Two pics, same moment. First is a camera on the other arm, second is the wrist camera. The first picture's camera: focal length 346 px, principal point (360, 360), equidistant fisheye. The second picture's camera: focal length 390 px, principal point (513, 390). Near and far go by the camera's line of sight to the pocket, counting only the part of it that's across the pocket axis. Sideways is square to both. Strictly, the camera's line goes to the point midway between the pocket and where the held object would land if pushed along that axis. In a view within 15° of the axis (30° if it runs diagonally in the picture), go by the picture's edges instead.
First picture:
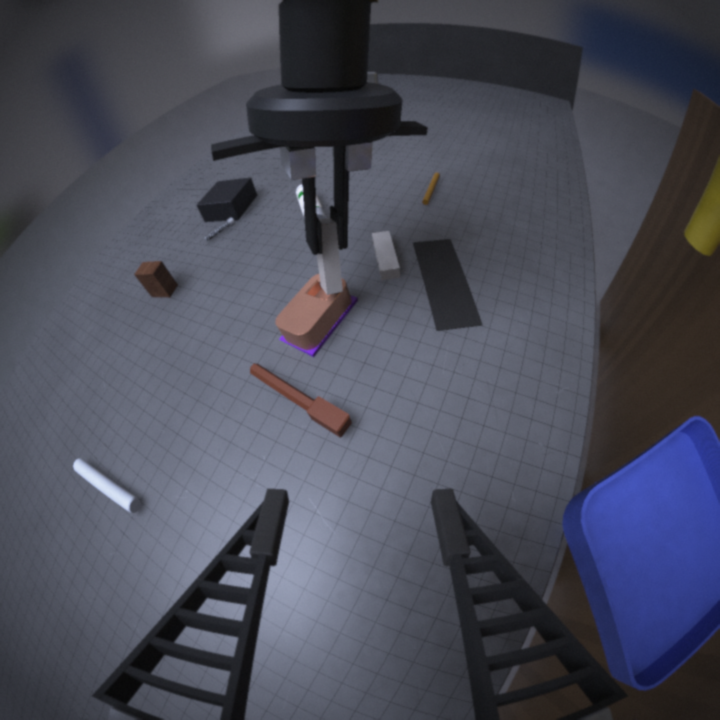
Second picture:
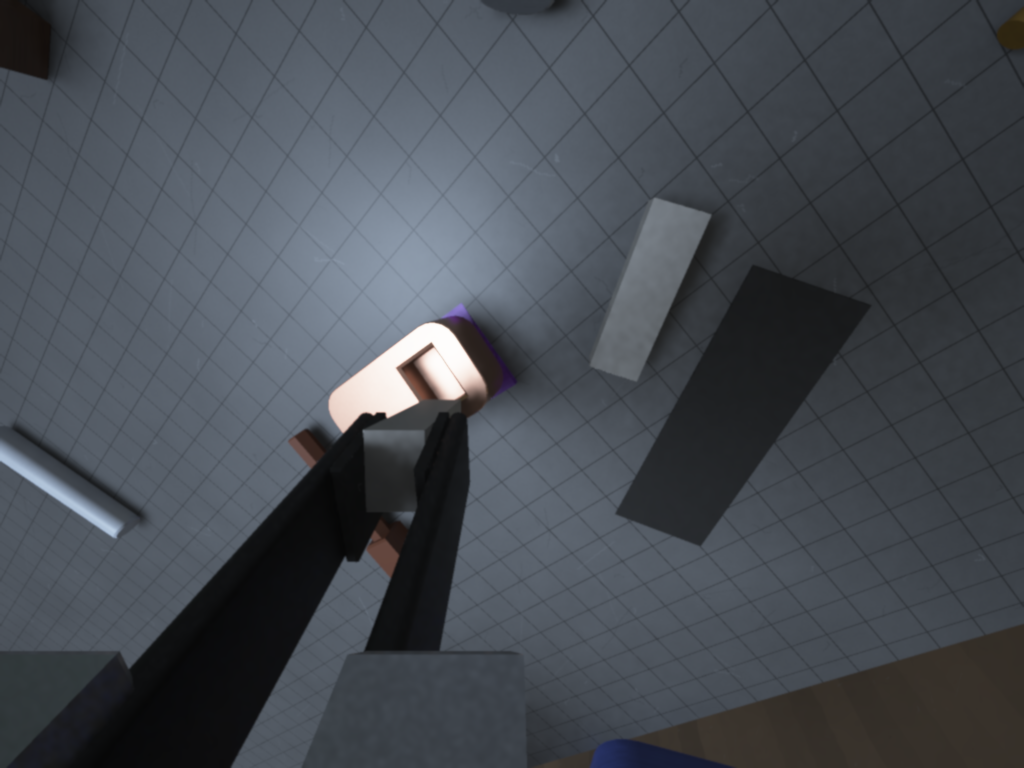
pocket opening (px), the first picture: (321, 289)
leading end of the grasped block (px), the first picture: (331, 288)
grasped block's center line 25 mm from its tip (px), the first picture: (327, 257)
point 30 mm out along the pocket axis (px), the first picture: (309, 259)
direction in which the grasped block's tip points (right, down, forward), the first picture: [0.06, 0.77, 0.63]
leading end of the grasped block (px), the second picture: (443, 423)
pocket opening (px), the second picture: (431, 381)
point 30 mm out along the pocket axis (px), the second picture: (380, 412)
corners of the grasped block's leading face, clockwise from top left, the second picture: (424, 399), (460, 399), (461, 448), (425, 448)
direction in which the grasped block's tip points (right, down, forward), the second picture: [0.00, -0.09, 1.00]
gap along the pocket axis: 6.5 mm
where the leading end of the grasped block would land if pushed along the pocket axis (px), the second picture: (451, 416)
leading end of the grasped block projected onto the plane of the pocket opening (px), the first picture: (333, 294)
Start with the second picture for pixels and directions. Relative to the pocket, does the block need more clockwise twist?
No.
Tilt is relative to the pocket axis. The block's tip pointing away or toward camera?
away
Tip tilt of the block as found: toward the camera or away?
As found, the tip is tilted 18.2° away from the camera.
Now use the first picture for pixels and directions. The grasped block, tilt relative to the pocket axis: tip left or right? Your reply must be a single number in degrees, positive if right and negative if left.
-12.7
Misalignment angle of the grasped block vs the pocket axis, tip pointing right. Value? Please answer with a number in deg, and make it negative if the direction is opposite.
-12.7
